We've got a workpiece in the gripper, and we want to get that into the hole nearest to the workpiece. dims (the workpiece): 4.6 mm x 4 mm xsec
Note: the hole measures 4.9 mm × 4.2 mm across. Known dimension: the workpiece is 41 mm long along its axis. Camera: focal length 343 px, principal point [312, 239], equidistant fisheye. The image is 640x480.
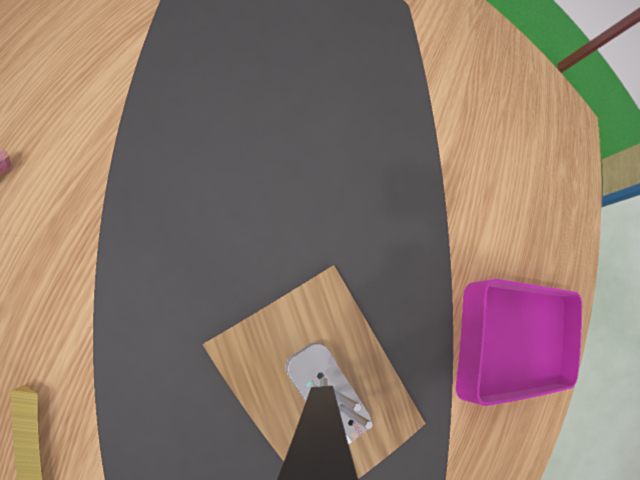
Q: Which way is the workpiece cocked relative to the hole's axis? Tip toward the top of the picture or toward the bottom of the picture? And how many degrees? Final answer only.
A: Up, 12°
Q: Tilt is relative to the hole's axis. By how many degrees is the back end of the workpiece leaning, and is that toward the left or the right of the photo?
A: 18°, toward the left.
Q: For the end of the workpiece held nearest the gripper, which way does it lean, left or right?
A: left
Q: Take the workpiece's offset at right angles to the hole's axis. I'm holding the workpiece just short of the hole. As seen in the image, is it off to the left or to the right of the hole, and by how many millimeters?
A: To the left, 1 mm
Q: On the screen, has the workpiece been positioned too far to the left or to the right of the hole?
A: It has been positioned too far to the left.
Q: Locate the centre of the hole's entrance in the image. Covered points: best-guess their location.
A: [320, 375]
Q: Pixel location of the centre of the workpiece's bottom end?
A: [323, 380]
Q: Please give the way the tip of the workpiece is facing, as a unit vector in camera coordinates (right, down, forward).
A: [0.02, 0.00, 1.00]
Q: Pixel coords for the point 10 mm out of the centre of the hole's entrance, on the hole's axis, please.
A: [326, 379]
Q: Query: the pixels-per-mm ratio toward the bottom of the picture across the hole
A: 1.7
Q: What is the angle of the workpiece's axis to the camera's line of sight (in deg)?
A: 24°
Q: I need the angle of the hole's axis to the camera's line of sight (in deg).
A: 22°
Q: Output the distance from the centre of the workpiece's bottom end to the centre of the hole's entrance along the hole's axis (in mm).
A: 9 mm
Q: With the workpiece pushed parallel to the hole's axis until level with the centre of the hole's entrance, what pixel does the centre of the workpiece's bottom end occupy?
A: [318, 377]
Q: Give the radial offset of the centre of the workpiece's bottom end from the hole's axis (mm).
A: 2 mm
